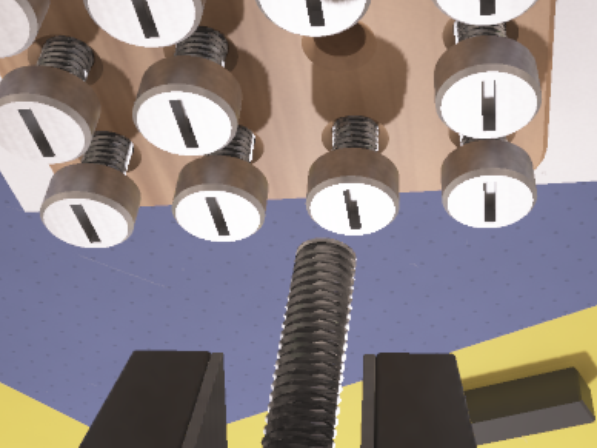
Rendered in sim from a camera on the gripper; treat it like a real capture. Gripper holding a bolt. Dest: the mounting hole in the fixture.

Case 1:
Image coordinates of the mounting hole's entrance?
[339, 44]
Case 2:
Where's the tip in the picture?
[326, 254]
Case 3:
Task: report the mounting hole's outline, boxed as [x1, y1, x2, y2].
[312, 23, 365, 63]
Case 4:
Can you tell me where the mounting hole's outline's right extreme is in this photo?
[365, 45]
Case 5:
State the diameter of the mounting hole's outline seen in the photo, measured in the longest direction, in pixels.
53 px
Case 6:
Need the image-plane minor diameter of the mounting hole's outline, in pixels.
40 px
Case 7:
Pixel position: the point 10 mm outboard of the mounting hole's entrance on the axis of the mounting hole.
[336, 89]
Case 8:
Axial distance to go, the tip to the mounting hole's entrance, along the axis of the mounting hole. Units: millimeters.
38 mm
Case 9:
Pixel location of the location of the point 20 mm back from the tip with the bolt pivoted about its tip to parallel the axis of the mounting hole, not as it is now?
[317, 406]
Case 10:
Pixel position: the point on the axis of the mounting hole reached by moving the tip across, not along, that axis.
[326, 243]
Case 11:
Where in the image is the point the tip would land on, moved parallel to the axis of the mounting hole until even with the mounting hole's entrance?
[338, 55]
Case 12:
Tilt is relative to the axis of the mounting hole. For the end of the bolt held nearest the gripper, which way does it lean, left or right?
left
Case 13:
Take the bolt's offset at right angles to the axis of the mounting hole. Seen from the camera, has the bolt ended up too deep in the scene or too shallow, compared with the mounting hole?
Too deep
